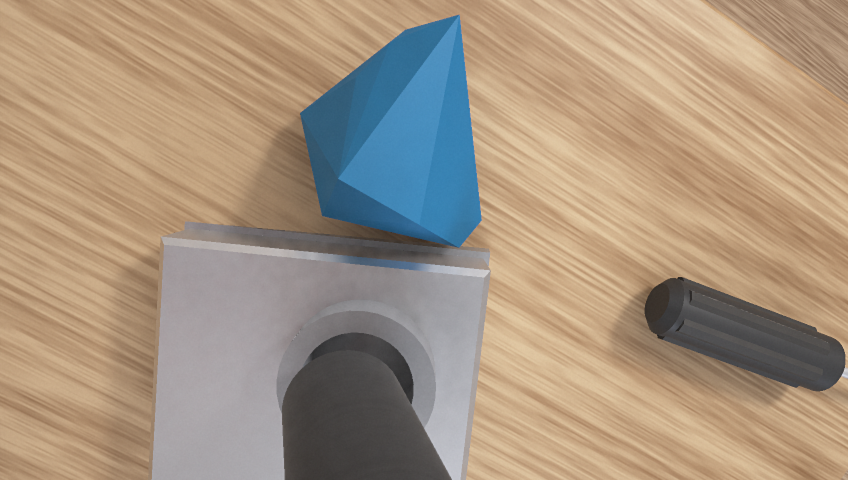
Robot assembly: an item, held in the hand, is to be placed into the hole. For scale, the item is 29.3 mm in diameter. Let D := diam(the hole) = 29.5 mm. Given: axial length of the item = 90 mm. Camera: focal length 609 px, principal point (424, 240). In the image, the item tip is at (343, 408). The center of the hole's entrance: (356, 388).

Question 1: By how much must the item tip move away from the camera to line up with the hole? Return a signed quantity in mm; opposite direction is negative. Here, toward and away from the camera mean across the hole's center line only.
-2.2

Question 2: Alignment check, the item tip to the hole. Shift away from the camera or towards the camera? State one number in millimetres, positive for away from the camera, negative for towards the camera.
-2.2

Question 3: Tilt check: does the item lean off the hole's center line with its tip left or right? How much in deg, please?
Left, 14°

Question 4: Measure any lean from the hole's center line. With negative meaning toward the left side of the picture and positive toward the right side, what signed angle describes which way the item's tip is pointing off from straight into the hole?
-14°

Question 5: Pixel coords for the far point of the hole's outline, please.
(339, 440)

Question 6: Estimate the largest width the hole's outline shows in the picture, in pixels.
115 px

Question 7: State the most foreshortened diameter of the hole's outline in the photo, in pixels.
110 px

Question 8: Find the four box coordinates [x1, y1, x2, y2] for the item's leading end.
[281, 350, 402, 464]

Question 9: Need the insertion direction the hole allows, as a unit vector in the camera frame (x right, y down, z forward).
[0.00, -0.12, 0.99]

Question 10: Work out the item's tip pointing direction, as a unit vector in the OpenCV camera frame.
[-0.24, -0.15, 0.96]

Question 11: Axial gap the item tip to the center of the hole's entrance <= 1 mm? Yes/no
No

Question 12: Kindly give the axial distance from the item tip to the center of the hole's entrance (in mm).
8.6 mm

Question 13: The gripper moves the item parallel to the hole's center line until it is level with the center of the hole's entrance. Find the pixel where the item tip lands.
(348, 394)

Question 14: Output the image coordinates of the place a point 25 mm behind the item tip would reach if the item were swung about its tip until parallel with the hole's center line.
(327, 457)
